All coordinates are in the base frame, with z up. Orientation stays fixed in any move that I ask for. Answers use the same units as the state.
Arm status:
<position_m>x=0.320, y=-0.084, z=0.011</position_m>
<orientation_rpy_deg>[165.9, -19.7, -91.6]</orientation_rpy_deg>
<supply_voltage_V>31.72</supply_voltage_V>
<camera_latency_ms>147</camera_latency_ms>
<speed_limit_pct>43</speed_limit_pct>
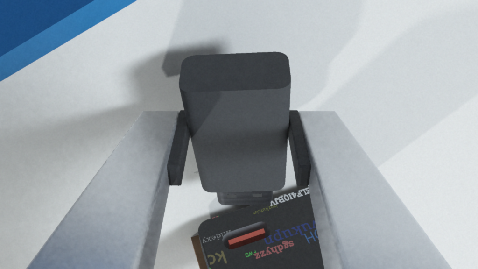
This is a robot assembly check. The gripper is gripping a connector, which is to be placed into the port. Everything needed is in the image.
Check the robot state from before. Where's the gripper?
x=0.320, y=-0.084, z=0.011
